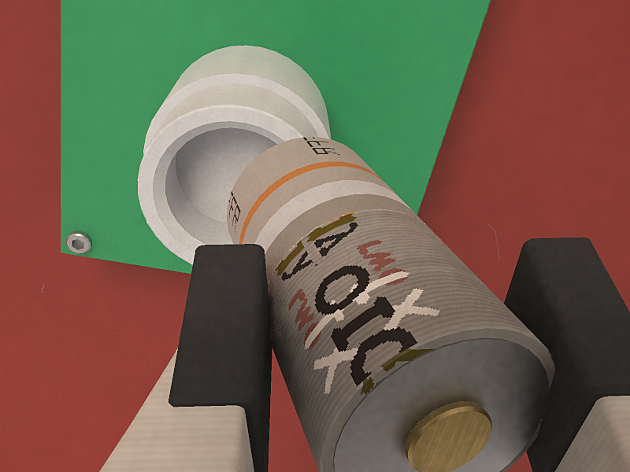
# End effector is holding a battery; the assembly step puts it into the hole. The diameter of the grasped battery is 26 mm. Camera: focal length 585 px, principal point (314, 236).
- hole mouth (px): (233, 197)
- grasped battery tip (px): (302, 209)
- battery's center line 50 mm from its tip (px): (445, 433)
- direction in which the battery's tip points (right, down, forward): [-0.30, -0.48, 0.82]
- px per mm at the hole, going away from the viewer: 4.5
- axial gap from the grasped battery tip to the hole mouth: 16.7 mm
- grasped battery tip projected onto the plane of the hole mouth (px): (302, 169)

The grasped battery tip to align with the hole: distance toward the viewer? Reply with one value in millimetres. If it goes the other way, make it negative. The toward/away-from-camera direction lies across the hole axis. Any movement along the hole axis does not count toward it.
-7.8

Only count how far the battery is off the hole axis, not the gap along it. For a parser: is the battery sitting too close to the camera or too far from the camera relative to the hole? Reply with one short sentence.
It is too close to the camera.

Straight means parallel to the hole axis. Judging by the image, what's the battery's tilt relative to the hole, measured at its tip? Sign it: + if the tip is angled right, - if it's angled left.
-16°

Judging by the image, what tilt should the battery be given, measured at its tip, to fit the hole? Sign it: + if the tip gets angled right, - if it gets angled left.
16°
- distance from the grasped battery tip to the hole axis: 15.0 mm
